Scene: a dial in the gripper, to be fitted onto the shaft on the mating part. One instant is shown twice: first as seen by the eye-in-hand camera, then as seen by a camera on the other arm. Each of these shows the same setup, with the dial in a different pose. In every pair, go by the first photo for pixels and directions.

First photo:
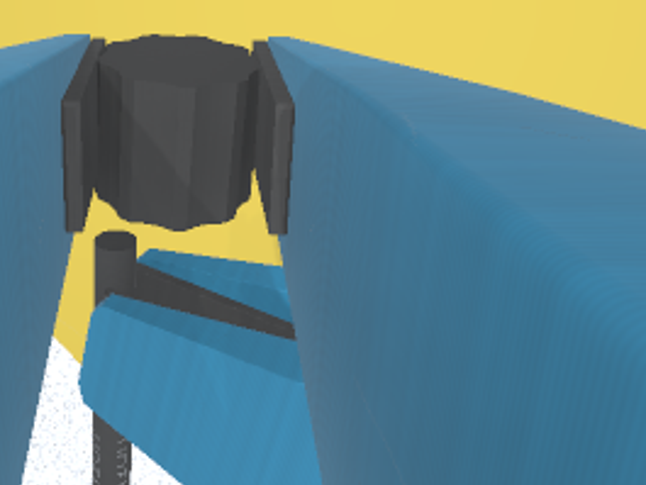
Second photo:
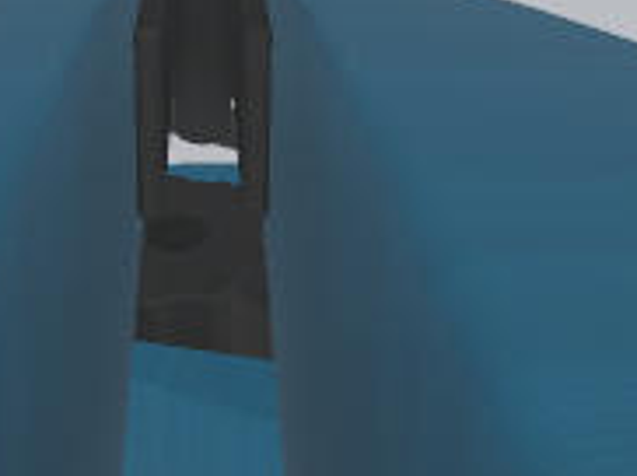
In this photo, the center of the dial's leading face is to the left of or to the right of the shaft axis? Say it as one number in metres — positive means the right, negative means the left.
+0.0079
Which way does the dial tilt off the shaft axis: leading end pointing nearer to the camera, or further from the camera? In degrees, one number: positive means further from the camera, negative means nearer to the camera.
+3

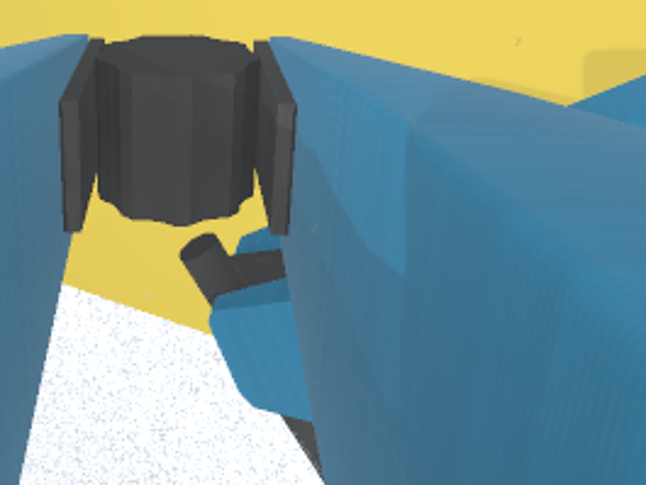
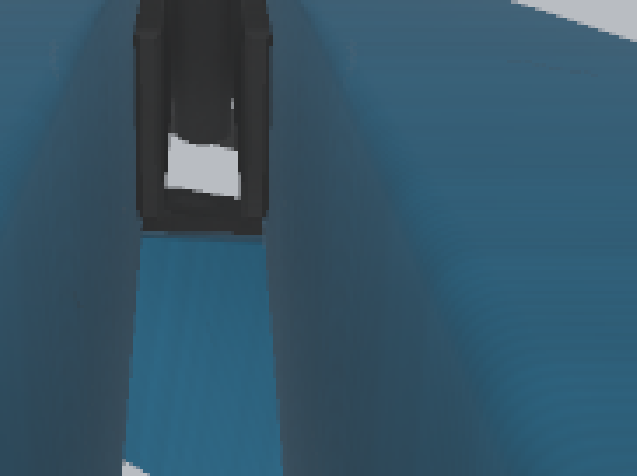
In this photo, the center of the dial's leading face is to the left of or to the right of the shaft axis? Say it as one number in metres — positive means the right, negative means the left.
+0.0016
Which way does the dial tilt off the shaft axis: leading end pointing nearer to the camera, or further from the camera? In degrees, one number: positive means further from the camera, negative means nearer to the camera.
+10
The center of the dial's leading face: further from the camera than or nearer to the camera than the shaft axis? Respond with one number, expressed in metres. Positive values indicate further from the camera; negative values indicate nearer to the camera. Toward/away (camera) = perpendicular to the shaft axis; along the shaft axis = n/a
+0.0002

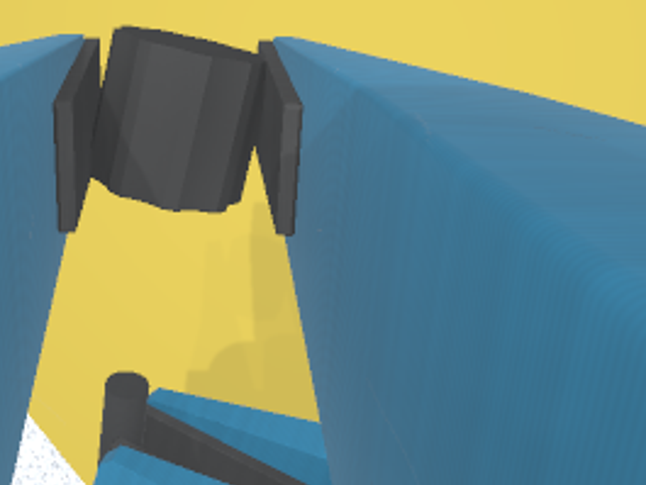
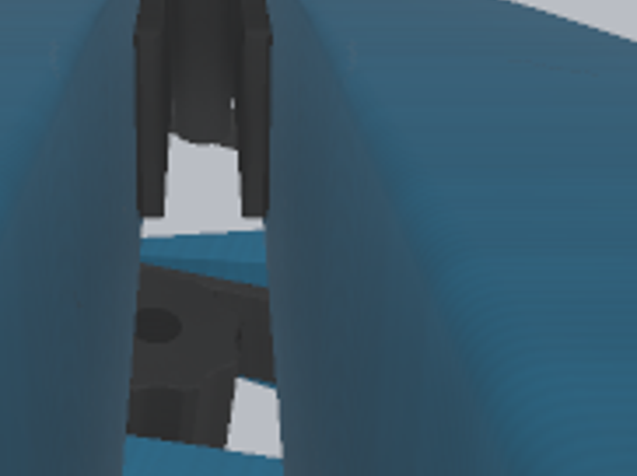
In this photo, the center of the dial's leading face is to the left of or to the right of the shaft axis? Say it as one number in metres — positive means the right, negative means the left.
+0.0019
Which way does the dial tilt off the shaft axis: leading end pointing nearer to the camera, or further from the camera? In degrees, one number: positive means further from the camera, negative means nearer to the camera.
-5
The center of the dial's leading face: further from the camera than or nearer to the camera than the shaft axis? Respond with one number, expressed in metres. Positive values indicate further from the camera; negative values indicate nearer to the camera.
+0.0054
